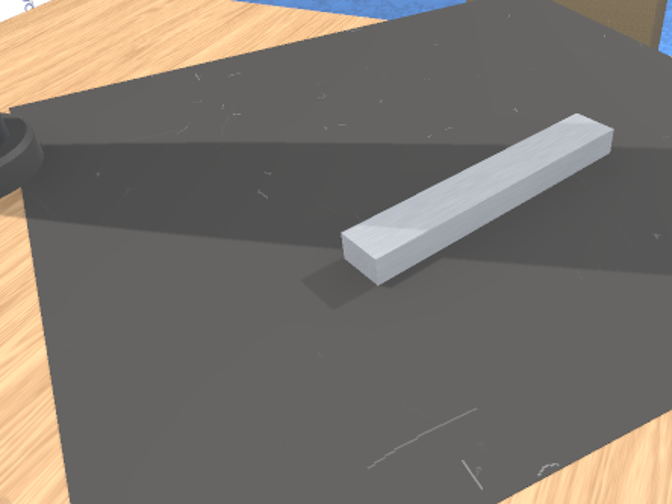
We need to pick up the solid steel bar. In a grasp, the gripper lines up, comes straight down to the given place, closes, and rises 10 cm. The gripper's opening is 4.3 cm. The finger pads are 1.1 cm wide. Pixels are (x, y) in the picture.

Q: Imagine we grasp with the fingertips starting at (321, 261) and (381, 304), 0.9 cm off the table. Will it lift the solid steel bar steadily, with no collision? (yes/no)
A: no
